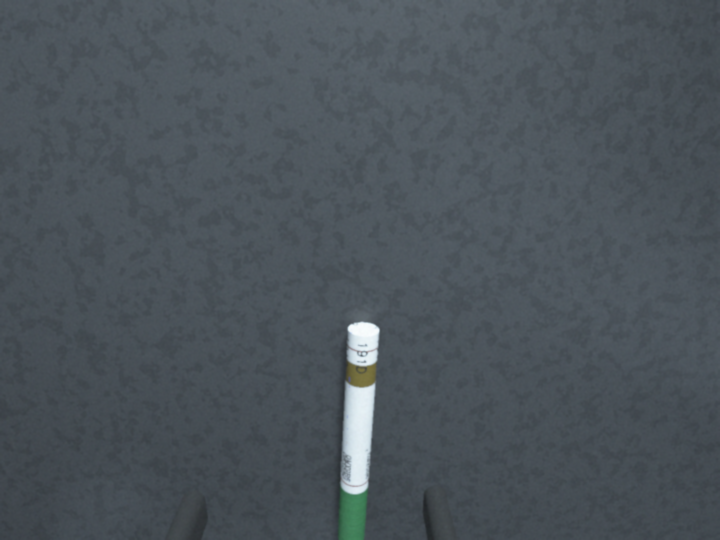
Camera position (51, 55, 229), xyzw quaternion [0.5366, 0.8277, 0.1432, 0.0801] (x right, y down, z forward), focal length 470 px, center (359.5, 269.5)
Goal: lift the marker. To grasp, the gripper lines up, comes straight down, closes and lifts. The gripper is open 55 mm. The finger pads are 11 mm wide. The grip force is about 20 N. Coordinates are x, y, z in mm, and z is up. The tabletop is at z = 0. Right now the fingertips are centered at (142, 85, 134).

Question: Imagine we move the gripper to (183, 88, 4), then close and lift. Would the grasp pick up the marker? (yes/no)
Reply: no
